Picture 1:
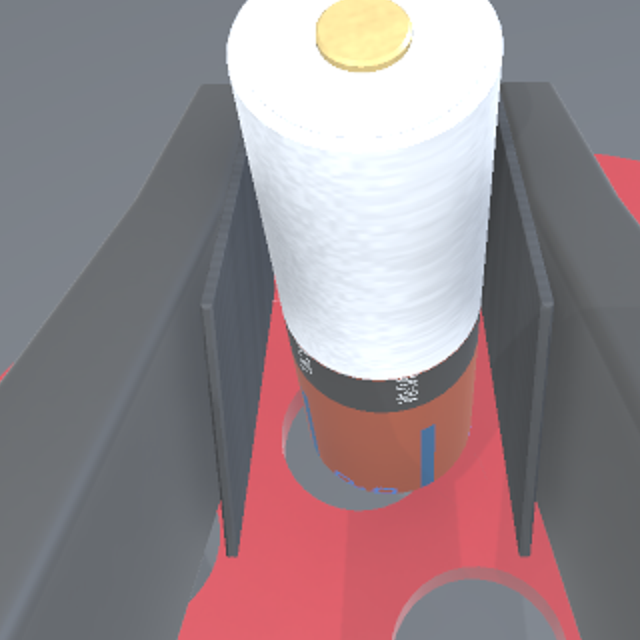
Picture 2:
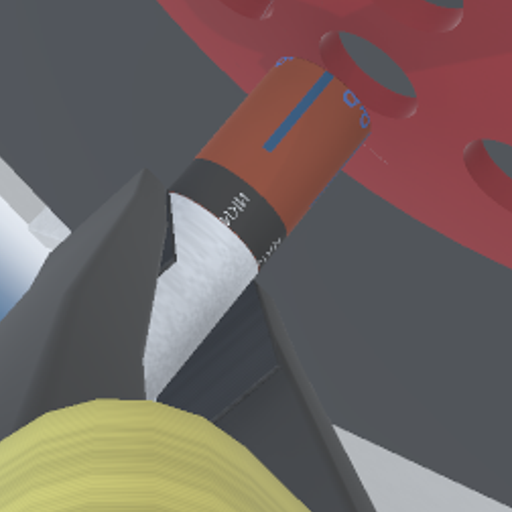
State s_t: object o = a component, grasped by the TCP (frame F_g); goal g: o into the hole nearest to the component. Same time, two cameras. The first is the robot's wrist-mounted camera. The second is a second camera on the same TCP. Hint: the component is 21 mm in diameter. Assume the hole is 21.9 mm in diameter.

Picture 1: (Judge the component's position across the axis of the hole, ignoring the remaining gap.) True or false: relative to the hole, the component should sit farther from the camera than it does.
True
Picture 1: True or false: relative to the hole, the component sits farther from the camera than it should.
False
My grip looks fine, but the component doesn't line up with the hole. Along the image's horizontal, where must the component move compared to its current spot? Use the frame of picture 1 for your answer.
To the left of it.
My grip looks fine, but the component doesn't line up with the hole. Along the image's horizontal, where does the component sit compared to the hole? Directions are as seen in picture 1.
To the right of it.
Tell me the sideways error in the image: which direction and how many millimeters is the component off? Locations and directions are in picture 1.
Right, 4.0 mm
